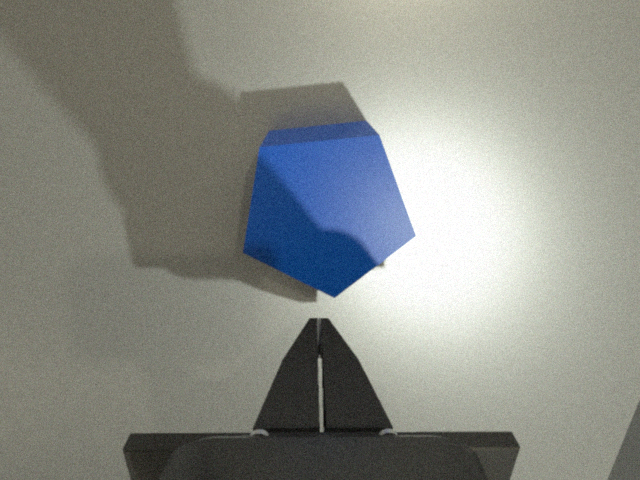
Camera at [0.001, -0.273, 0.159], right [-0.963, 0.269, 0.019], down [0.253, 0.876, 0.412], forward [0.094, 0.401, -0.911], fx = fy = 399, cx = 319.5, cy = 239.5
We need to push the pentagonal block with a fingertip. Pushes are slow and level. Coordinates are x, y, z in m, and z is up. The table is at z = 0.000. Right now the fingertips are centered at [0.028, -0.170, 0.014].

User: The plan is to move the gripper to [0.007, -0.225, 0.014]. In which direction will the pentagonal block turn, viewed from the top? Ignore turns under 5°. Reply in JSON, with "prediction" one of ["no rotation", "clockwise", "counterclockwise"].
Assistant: {"prediction": "counterclockwise"}

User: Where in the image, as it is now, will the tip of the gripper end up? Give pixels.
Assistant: [331, 197]
